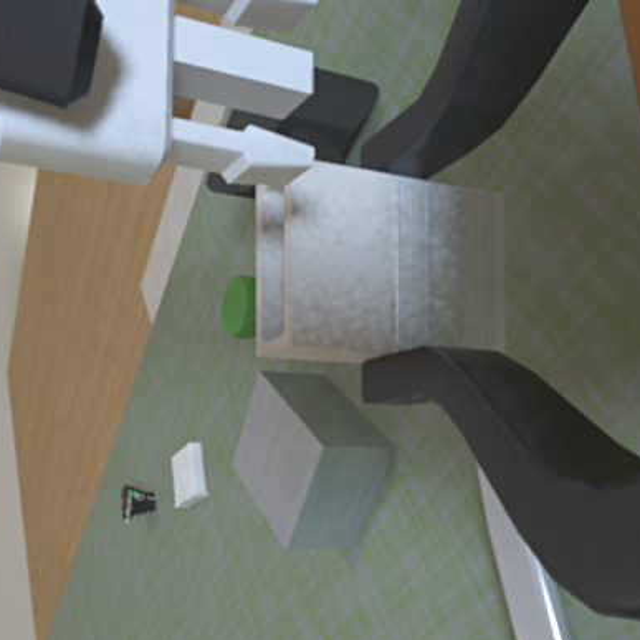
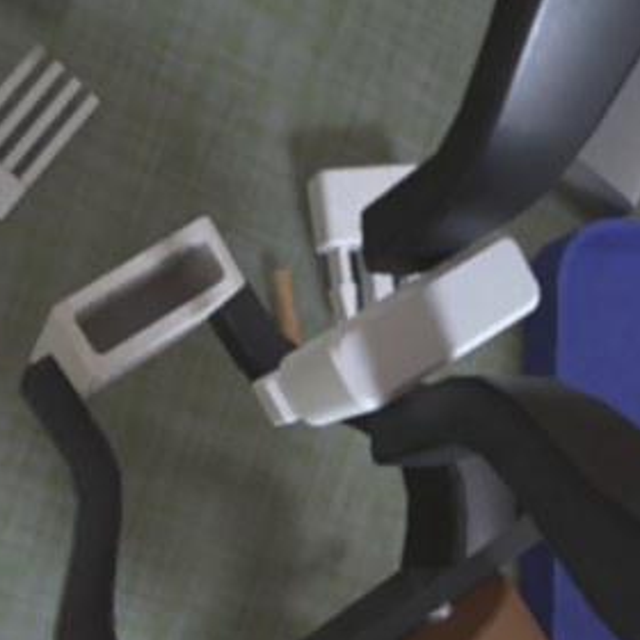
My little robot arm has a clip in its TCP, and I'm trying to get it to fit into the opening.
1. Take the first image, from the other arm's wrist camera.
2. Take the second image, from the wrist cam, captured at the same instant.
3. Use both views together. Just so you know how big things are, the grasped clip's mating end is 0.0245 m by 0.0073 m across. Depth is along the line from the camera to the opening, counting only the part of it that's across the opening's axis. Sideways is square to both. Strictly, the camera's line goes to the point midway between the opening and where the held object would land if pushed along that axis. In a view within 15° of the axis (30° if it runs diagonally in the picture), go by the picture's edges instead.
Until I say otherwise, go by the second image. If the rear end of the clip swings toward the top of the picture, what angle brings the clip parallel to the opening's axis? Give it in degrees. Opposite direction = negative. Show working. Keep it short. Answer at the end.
Leading end at (320, 370)
30 mm back along its center line: (413, 330)
If it were straight, that would be at (409, 330)
The difference has a component of 0.7 px toward the top of the picture
At about 8.07 px/mm, that's 0.7 / 8.07 = 0.1 mm
Its rear end leans asin(0.1 / 30) = 0° that way
Answer: 0
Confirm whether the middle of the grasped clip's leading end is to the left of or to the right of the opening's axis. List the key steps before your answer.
Leading end at (320, 370), opening at (151, 295)
Gap along the axis ≈ 8.1 mm
Pushed straight in, it lands at (301, 378)
Its miss has a component of 150.7 px to the right
Scale that way ≈ 6.0 px/mm
Offset = 150.7 / 6.0 = 25.1 mm
Answer: right
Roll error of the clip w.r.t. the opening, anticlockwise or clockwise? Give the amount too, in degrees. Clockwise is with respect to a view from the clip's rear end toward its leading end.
1 degree clockwise
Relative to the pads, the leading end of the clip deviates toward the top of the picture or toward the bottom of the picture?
up
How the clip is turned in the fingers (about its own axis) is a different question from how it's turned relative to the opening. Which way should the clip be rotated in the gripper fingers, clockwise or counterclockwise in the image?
Clockwise
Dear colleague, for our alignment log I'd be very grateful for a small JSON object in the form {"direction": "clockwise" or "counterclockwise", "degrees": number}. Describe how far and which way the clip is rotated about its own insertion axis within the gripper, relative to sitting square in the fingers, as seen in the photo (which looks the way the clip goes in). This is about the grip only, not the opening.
{"direction": "counterclockwise", "degrees": 30}
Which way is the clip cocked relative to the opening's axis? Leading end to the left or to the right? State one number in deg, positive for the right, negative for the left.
-1
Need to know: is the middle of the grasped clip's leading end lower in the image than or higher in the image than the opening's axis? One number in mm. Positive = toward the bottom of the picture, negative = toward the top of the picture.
12.0
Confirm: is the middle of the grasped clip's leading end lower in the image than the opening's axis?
yes
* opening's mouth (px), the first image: (272, 260)
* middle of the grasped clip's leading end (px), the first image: (300, 88)
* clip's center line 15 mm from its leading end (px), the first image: (187, 60)
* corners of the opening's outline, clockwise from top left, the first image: (261, 191), (284, 173), (284, 335), (262, 342)
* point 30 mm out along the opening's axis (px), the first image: (86, 239)
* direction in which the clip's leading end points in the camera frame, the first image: [0.92, 0.02, 0.38]
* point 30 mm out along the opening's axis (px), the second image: (199, 238)
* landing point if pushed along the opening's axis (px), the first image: (356, 100)
